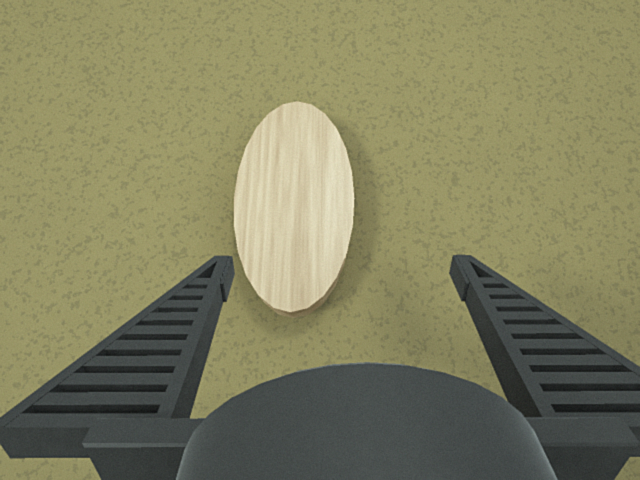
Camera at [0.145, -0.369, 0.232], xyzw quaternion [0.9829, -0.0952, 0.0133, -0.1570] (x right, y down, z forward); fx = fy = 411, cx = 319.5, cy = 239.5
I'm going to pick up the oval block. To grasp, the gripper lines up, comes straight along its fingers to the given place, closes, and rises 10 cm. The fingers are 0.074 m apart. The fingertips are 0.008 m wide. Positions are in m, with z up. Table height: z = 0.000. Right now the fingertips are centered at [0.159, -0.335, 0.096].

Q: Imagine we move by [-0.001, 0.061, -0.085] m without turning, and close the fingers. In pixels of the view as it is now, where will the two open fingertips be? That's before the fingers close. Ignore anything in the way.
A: [248, 202] and [375, 201]

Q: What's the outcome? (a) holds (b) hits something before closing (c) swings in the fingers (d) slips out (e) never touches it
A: b

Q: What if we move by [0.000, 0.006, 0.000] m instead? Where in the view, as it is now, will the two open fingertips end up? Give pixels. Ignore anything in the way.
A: [231, 248] and [445, 247]

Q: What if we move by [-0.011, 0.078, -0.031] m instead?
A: [203, 128] and [360, 127]

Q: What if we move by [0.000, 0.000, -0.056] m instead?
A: [257, 294] and [415, 294]

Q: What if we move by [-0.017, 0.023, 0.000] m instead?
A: [178, 212] and [386, 212]
